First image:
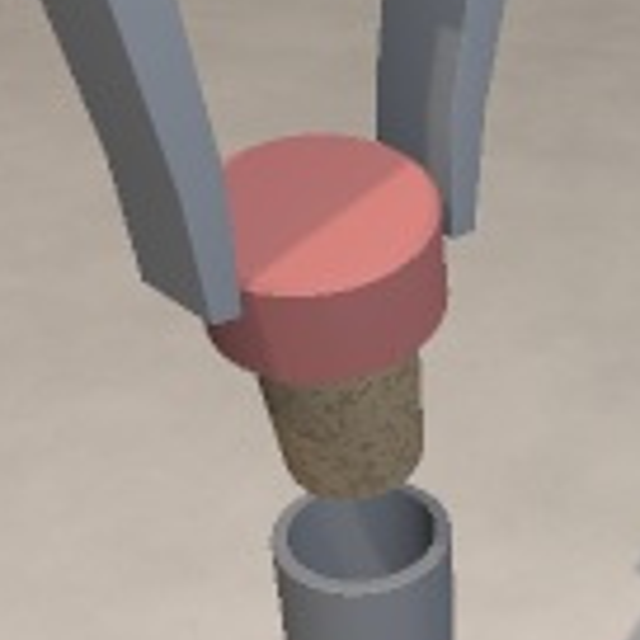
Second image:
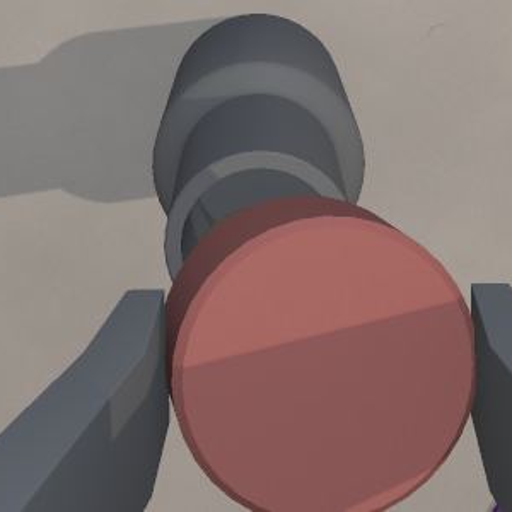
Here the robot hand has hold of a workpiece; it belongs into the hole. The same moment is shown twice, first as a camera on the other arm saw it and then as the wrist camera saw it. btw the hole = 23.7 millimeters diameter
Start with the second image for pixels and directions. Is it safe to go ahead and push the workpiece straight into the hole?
Not yet. Swing the workpiece's rear end 9 degrees left and 6 degrees farther from the camera, pivoting on its tip. Then guide it straight in.
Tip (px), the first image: x=354, y=447
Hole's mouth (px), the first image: x=362, y=530
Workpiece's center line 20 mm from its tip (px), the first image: x=336, y=353
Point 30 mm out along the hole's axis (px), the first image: x=348, y=376
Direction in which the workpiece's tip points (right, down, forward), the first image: [-0.03, 0.66, 0.75]
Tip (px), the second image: x=261, y=282
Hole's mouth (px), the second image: x=260, y=245
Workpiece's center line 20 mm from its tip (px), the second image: x=287, y=316
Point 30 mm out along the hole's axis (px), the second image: x=261, y=315
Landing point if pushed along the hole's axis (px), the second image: x=260, y=245
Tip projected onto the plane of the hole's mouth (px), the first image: x=361, y=530
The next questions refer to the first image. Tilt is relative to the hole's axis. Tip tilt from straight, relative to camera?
10° away from the camera.
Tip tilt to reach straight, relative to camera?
10° toward the camera.
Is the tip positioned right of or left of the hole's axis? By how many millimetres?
0.0 mm
